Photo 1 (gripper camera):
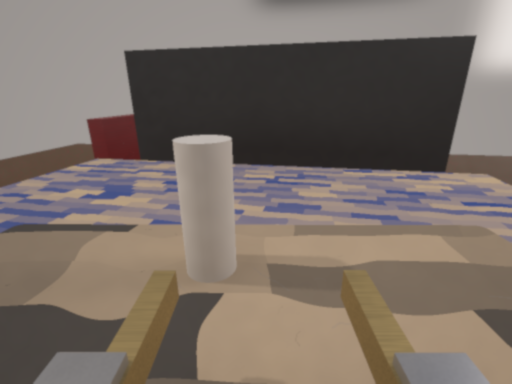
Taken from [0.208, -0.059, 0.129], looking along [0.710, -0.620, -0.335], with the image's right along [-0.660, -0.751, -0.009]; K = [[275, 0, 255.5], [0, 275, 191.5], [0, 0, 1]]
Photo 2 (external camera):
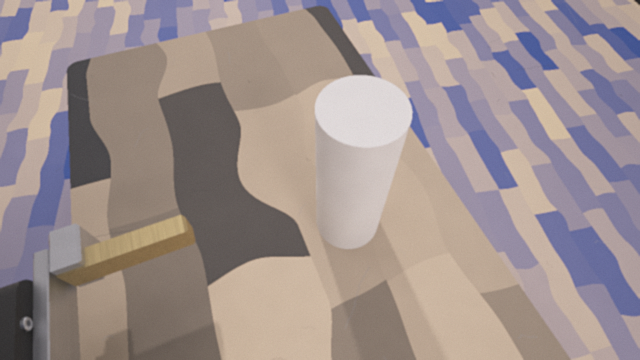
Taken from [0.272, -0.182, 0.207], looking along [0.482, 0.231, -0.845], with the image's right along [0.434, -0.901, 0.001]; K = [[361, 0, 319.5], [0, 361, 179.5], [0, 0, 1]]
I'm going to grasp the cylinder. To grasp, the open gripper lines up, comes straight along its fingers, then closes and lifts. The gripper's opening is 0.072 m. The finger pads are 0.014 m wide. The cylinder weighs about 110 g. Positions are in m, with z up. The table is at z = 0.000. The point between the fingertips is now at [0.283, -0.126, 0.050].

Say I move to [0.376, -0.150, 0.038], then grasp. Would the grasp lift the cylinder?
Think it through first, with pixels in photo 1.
Open fingertips: [152, 222] and [247, 222]
Their height above the table: 0.038 m
Way in: clear.
The fingers overlap it by 0.021 m from their tips.
Width at the pads: 0.038 m
Once gripped, the pads press on it head-on.
Weight: about 110 g
Center of mass: [207, 208]
The pads can hold that.
Answer: Yes.

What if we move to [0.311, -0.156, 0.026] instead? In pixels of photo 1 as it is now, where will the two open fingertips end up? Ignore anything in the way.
[206, 271] and [323, 271]
